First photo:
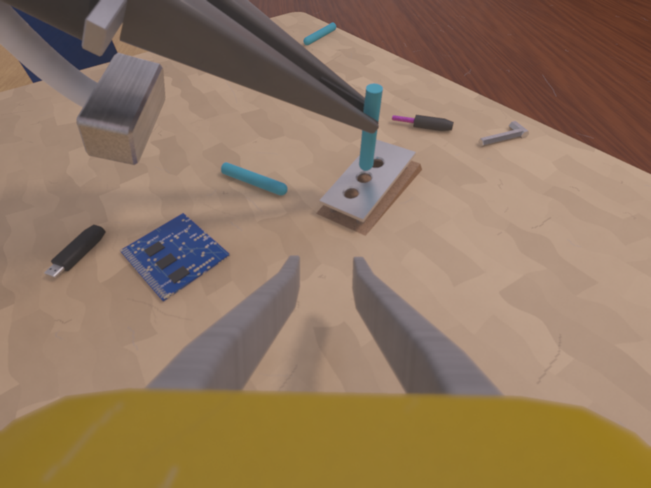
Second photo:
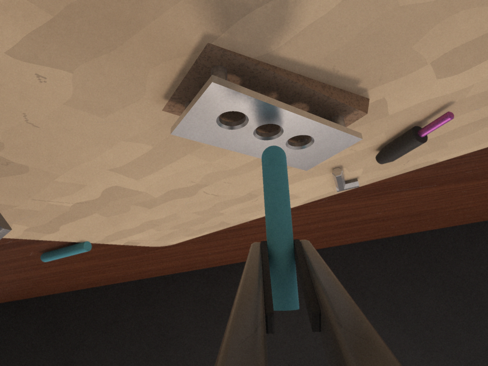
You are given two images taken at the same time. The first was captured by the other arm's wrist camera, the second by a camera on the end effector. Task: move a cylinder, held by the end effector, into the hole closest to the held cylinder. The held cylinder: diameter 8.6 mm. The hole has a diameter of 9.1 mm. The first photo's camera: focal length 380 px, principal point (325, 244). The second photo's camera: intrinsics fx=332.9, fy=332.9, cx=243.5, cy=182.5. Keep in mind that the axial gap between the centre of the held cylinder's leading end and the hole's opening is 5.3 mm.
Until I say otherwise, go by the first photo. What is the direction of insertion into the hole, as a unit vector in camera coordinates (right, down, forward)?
[0.13, 0.59, 0.79]
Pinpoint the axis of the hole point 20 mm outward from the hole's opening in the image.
(362, 151)
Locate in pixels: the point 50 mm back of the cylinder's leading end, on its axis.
(373, 95)
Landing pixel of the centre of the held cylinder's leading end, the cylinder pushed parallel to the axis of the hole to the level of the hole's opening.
(365, 175)
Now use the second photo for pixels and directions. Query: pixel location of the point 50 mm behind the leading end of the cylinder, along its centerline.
(284, 296)
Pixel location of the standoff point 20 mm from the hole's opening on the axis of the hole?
(273, 183)
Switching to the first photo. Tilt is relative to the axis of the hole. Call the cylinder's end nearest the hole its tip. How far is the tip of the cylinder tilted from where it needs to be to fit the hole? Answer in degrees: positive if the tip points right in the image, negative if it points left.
-7°
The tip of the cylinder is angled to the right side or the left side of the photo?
It is angled to the left side.
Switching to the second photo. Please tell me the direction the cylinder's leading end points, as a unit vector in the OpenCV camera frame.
[-0.05, -0.96, 0.28]
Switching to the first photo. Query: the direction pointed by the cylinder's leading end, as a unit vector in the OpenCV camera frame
[0.00, 0.59, 0.81]
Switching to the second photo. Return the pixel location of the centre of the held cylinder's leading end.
(273, 146)
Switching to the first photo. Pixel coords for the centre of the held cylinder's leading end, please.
(365, 169)
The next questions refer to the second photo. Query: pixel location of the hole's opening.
(268, 132)
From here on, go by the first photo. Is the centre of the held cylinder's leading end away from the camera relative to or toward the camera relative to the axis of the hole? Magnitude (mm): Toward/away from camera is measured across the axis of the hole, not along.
away, 1 mm
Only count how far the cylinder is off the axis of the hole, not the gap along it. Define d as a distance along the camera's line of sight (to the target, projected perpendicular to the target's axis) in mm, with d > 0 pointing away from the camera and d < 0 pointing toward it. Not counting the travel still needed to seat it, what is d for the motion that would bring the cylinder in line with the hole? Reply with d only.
-1
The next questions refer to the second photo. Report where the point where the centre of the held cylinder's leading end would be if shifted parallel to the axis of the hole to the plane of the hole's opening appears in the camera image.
(271, 133)
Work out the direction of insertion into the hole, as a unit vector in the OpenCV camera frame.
[-0.05, -0.91, 0.40]
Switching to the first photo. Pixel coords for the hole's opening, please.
(364, 176)
